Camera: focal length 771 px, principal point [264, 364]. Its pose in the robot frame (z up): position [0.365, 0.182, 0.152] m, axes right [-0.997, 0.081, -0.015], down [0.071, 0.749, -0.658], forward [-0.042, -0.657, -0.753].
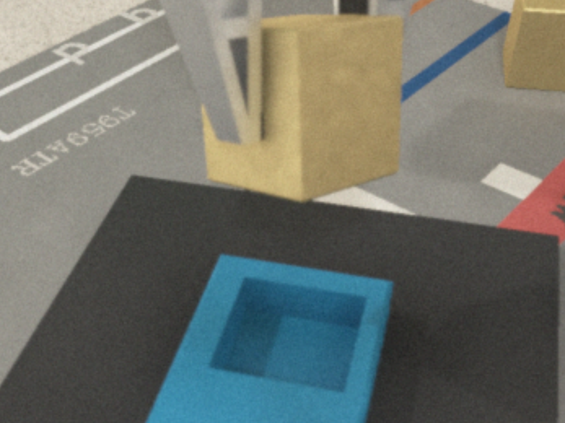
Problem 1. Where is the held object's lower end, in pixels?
[302, 177]
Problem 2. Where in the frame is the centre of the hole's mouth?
[290, 330]
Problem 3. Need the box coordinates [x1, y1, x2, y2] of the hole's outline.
[207, 276, 367, 392]
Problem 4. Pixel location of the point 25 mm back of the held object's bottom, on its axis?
[298, 47]
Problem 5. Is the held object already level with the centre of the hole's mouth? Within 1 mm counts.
No
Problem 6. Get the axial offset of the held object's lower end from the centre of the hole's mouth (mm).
39 mm
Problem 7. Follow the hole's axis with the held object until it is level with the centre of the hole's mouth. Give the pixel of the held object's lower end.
[299, 312]
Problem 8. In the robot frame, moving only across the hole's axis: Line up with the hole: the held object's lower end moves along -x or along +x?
+x
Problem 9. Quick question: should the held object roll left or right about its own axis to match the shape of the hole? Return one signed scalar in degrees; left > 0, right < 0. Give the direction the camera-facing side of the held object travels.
-33
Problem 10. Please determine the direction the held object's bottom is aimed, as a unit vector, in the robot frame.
[-0.01, 0.37, -0.93]
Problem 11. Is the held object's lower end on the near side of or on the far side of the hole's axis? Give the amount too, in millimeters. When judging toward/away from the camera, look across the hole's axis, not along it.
Far side, 6 mm
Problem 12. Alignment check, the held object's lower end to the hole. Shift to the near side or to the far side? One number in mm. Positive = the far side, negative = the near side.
-6
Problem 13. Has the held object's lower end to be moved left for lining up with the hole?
Yes
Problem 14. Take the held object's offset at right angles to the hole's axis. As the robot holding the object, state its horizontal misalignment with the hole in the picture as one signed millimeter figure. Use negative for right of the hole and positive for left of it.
-2 mm
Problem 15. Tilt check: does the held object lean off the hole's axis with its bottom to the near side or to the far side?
Near side
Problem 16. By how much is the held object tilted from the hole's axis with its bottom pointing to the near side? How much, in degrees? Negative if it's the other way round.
21
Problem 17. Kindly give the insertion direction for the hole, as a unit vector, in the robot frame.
[0.00, 0.00, -1.00]
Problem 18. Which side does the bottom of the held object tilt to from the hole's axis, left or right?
Right
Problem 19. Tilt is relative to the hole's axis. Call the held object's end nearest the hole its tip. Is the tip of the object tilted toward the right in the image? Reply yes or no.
yes
